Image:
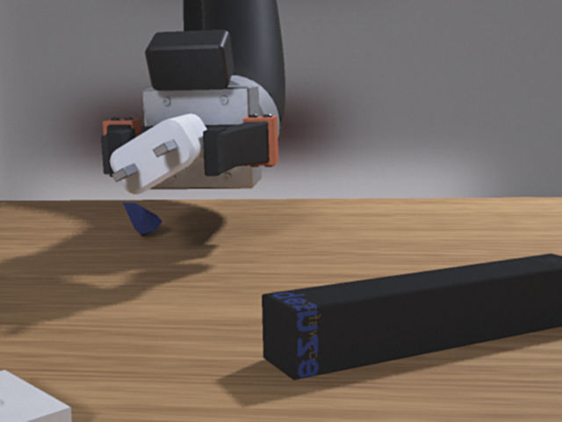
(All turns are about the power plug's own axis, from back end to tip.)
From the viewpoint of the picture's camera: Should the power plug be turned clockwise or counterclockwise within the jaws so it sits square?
clockwise

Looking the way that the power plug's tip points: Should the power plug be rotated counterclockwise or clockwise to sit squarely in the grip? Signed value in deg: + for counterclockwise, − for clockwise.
29

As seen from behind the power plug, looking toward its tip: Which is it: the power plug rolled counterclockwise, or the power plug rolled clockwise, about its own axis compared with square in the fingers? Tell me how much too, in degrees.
clockwise, 29°

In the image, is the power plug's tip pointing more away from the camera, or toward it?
toward
